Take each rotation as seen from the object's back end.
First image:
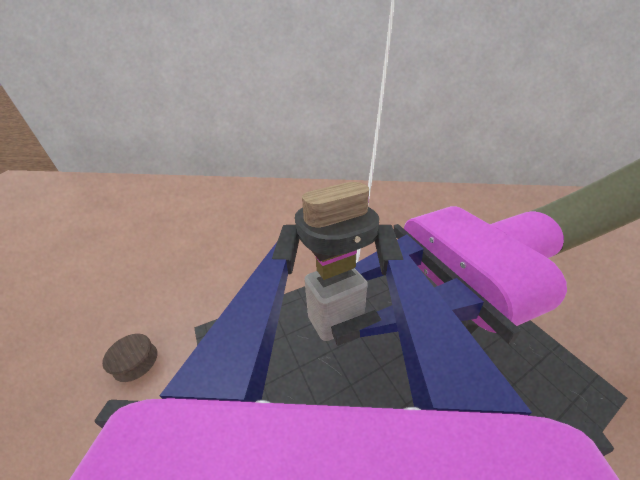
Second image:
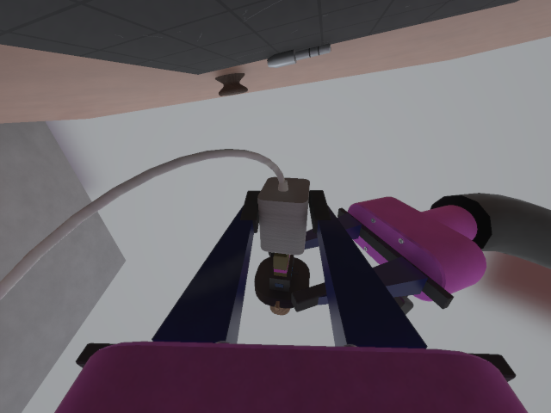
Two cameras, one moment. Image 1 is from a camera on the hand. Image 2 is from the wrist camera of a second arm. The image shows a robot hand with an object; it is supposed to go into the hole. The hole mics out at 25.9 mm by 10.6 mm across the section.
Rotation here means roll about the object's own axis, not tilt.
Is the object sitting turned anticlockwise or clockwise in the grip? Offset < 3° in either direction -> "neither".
Anticlockwise
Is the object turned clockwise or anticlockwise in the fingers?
Anticlockwise
